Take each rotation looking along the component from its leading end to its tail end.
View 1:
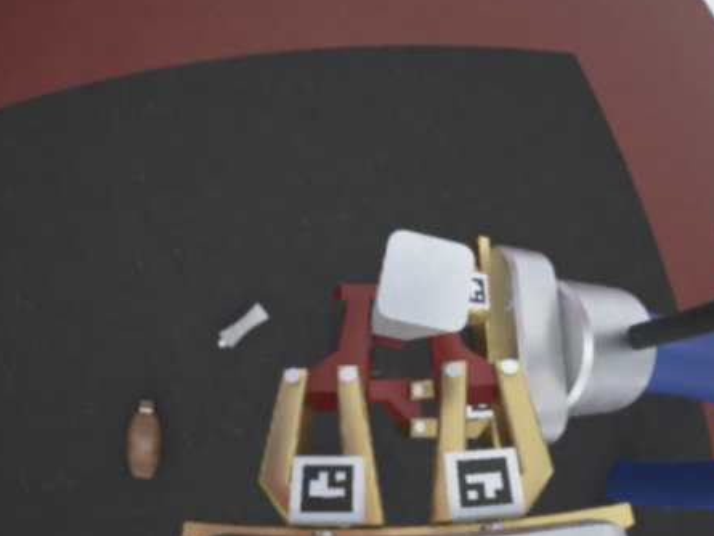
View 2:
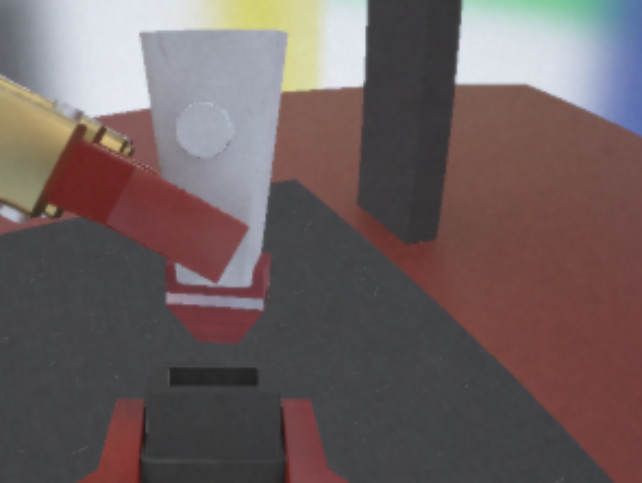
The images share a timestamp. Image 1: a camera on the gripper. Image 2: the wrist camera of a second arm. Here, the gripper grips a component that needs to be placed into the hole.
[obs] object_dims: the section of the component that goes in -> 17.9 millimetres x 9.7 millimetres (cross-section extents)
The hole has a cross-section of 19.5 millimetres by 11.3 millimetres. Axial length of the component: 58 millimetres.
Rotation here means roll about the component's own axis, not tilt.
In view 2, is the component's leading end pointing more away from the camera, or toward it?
Away

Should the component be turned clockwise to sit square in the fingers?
Yes

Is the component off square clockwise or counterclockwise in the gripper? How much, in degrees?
Counterclockwise, 12°

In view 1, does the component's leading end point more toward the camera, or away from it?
Away
